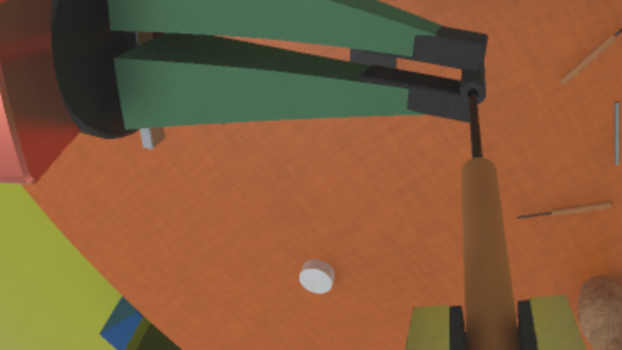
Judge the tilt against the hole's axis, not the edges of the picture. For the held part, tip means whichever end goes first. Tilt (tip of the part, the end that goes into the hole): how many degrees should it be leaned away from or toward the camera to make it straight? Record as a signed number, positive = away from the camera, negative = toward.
2°
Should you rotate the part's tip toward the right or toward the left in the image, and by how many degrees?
Toward the right, 2°
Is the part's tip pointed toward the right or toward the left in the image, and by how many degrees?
Toward the left, 2°
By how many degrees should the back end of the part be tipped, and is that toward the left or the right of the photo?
2°, toward the left.
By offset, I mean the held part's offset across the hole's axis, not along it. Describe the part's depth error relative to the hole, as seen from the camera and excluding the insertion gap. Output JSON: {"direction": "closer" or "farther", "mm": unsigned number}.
{"direction": "closer", "mm": 2.5}
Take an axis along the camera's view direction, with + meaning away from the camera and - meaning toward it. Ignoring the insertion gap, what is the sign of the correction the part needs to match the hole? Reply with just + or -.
+
